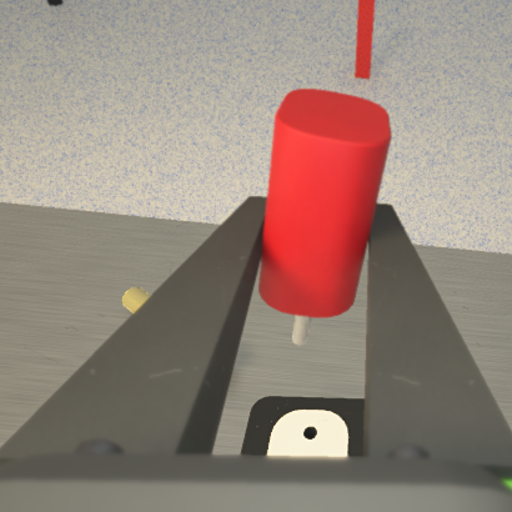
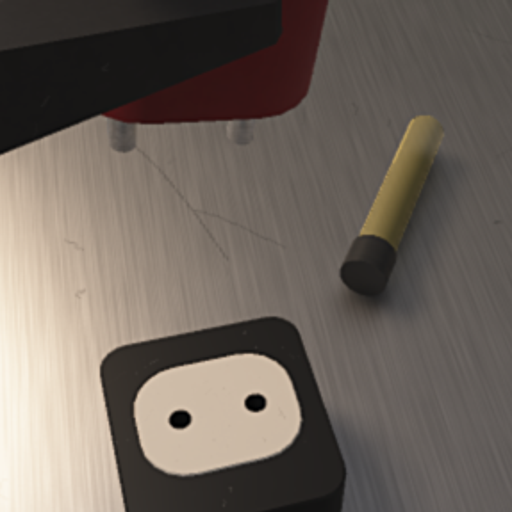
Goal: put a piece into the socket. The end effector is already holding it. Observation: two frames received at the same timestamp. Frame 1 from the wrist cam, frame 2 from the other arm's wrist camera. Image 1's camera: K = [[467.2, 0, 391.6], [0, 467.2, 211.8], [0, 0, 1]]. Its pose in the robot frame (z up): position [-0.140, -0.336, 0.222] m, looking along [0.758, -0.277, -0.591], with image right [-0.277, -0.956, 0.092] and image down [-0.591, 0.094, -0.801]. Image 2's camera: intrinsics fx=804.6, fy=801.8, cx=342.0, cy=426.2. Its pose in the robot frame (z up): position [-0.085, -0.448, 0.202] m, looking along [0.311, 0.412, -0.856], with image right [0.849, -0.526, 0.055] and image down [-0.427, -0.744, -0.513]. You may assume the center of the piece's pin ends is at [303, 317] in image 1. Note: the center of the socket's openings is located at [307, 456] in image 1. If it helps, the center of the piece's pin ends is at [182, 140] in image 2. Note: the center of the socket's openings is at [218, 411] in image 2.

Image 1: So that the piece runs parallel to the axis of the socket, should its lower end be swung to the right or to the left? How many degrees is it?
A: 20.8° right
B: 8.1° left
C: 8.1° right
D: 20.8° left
C
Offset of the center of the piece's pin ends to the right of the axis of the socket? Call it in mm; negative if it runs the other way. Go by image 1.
0.1
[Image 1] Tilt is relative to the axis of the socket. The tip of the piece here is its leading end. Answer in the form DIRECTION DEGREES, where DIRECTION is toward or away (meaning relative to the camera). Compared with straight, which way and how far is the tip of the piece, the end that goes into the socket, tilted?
toward 6.2
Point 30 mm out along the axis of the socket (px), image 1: [306, 415]
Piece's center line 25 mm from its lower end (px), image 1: [314, 248]
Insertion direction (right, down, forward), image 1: [-0.09, 0.80, 0.59]
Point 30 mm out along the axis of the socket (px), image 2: [207, 337]
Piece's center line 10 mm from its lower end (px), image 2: [185, 91]
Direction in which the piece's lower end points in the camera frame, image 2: [-0.21, 0.43, 0.88]
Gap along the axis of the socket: 82.2 mm
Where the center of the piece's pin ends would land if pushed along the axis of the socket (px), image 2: [220, 410]
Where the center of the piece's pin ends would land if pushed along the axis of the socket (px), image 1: [307, 454]
